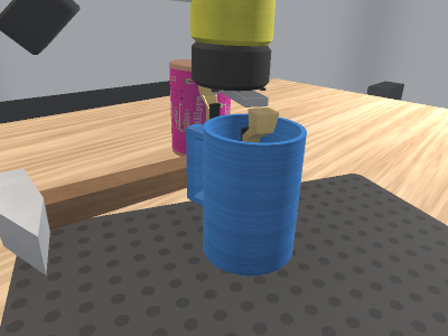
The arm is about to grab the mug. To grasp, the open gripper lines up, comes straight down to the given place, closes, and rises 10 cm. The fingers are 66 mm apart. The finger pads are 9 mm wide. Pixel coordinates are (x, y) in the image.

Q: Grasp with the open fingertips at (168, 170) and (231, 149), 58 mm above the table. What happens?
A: It's held firmly, and lifts cleanly.
